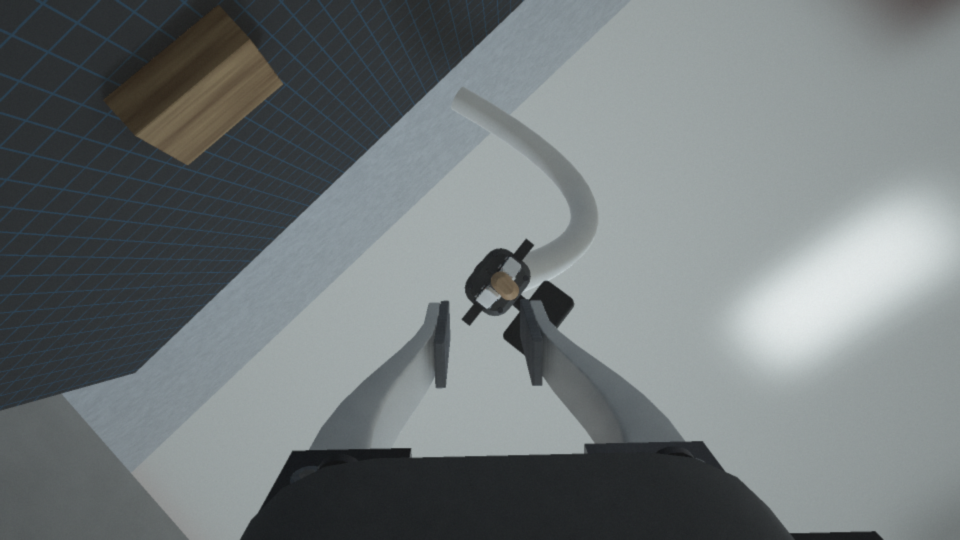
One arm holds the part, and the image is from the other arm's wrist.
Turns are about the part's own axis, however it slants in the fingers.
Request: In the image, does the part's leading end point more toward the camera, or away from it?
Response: toward
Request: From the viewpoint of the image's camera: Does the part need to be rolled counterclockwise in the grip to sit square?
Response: yes
